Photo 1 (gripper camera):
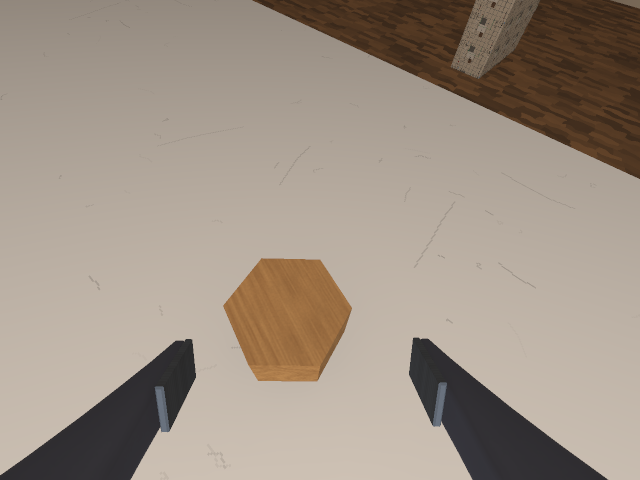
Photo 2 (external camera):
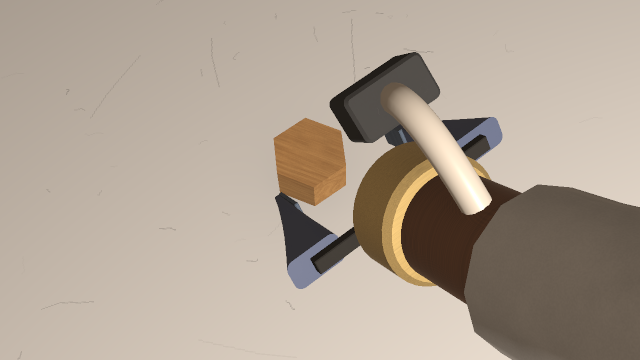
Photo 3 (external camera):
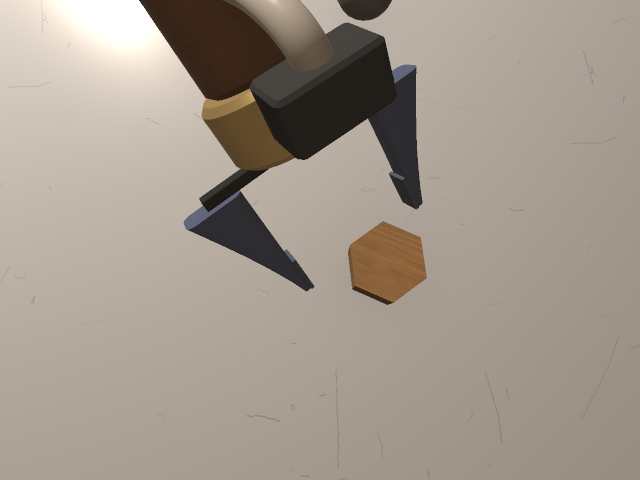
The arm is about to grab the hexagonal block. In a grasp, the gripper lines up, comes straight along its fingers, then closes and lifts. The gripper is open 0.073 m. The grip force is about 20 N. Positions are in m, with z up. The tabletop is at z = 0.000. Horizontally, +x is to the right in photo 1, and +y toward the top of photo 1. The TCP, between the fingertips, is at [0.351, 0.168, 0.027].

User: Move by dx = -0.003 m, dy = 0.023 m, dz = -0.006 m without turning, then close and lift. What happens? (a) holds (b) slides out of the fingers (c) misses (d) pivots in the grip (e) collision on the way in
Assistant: a

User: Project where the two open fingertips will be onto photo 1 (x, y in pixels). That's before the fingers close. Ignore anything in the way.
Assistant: [203, 300] and [389, 300]
